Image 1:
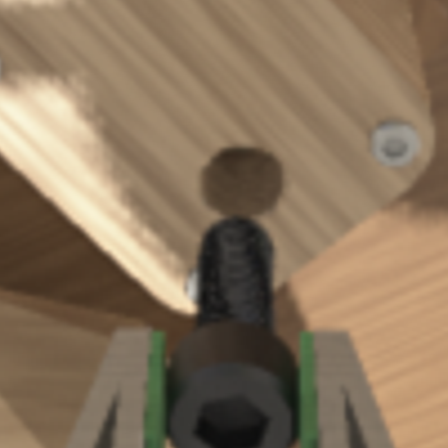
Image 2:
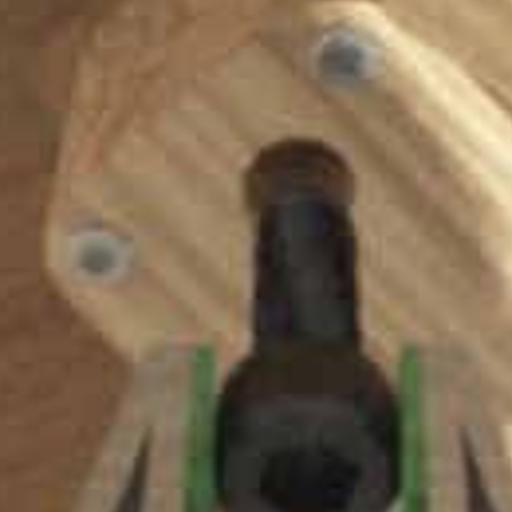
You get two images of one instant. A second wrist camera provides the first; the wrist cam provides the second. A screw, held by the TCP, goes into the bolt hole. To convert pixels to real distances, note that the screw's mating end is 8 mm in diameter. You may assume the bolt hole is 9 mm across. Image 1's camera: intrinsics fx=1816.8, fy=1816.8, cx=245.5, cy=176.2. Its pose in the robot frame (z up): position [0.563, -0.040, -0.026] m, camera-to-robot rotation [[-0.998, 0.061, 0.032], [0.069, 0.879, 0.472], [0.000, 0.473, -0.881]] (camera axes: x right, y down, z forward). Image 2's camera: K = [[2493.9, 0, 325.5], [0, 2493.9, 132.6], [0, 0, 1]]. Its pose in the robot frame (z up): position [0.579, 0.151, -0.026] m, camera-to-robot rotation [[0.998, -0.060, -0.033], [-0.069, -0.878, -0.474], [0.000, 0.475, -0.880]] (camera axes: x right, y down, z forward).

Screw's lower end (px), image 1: (236, 247)
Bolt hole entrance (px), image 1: (242, 185)
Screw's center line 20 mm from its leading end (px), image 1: (233, 354)
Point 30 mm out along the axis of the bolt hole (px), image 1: (241, 338)
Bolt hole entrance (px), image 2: (299, 190)
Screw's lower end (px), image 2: (305, 234)
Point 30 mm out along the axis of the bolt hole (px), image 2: (295, 406)
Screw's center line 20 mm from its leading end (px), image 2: (306, 383)
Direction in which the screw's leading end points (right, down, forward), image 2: [-0.01, -0.48, 0.88]
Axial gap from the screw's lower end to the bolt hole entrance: 10.0 mm
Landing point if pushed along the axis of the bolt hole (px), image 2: (306, 170)
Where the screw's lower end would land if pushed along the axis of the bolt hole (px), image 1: (237, 200)
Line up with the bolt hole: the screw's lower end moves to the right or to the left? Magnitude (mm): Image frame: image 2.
Left, 0.5 mm
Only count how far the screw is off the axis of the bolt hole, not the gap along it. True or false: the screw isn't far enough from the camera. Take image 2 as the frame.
True
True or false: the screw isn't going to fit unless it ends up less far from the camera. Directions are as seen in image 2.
False
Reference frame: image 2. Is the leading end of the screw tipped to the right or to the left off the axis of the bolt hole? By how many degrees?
Left, 1 degree
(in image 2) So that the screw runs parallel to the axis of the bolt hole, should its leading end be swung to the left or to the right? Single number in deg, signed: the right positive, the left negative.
1
